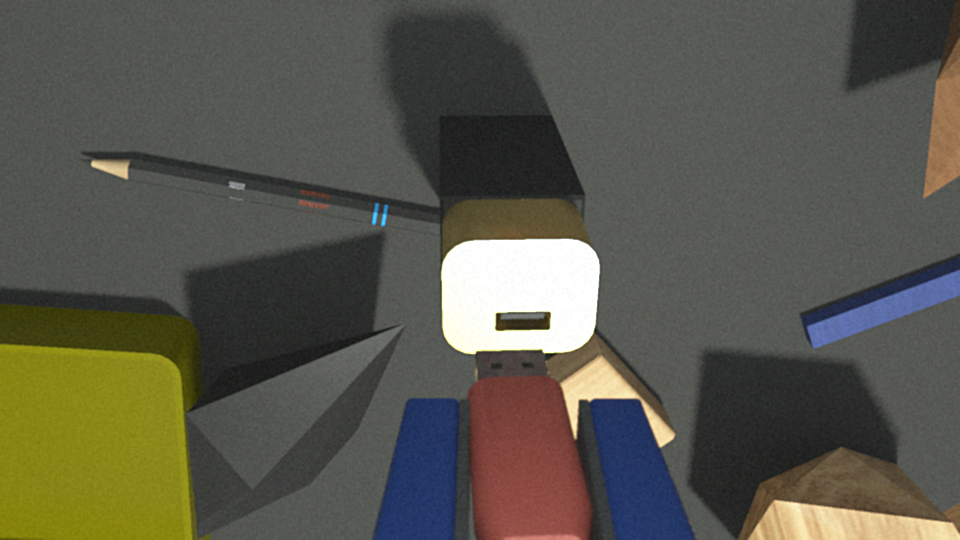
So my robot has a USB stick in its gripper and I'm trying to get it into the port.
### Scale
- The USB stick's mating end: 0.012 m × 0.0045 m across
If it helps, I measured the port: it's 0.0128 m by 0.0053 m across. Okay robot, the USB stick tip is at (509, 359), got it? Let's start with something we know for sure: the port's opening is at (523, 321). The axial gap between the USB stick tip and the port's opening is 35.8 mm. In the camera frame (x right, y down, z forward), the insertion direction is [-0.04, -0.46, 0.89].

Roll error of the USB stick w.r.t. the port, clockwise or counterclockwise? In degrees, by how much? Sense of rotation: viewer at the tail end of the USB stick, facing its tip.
0°

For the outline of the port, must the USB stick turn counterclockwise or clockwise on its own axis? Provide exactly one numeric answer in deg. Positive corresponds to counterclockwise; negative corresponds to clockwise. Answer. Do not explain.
0
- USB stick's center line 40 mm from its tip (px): (532, 519)
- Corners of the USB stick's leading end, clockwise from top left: (475, 349), (543, 347), (542, 369), (475, 370)

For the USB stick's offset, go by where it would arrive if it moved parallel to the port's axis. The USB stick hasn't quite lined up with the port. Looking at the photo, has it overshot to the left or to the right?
It has overshot to the left.

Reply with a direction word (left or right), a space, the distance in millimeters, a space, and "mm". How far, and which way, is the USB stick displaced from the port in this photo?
left 4 mm
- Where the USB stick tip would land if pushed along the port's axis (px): (496, 267)

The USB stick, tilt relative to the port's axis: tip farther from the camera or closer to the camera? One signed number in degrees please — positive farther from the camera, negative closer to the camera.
1
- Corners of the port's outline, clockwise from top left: (494, 311), (552, 310), (551, 330), (494, 331)

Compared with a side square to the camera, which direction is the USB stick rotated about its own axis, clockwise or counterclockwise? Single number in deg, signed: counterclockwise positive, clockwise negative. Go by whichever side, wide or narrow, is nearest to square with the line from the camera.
-8

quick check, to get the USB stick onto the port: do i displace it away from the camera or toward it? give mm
away from the camera, 14 mm

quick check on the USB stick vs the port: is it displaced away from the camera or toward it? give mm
toward the camera, 14 mm
